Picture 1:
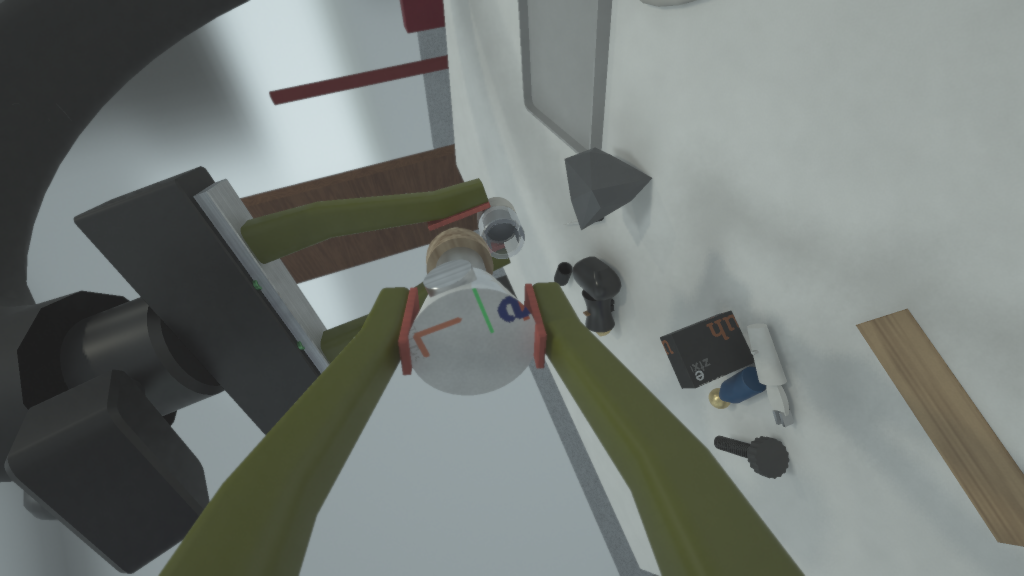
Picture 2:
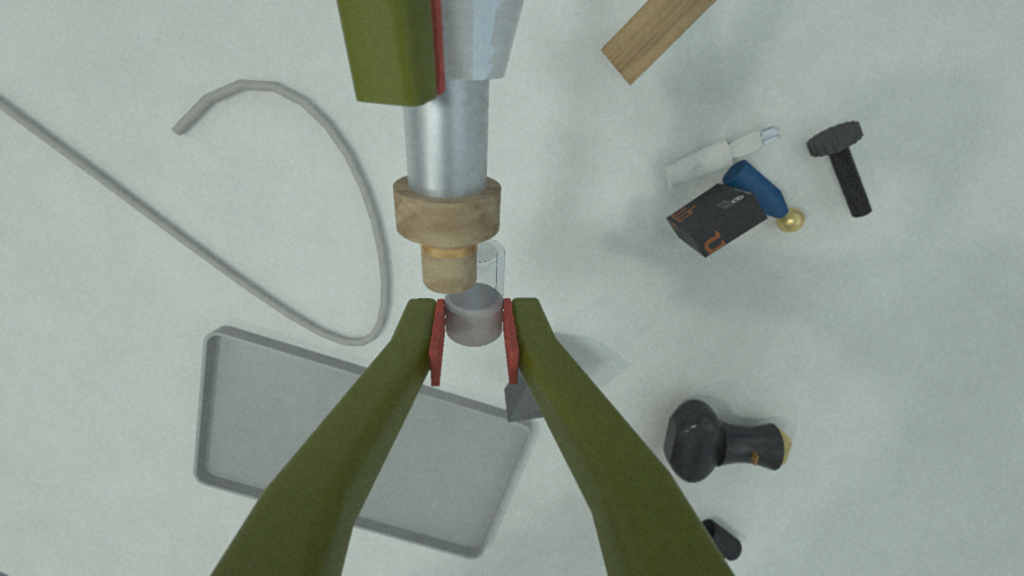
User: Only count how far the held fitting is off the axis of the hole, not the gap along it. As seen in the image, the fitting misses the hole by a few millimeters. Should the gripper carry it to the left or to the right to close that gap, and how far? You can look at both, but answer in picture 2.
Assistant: To the right, 6.9 mm

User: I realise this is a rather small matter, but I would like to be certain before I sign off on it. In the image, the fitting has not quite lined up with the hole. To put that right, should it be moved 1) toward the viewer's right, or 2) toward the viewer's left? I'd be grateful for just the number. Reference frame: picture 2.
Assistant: 1

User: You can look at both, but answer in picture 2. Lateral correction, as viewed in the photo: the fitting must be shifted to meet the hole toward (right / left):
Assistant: Right

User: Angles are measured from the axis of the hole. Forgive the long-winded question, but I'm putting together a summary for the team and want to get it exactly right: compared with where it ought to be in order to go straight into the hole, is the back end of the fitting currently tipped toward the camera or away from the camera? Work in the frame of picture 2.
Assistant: Away

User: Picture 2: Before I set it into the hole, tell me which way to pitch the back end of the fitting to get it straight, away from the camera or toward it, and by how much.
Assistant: Toward the camera by 2.7°

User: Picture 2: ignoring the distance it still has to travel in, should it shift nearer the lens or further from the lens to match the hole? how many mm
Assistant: further from the lens, 19.3 mm

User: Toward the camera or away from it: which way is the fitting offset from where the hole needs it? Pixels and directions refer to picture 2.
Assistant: Toward

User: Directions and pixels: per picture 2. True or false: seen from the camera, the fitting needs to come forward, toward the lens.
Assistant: False
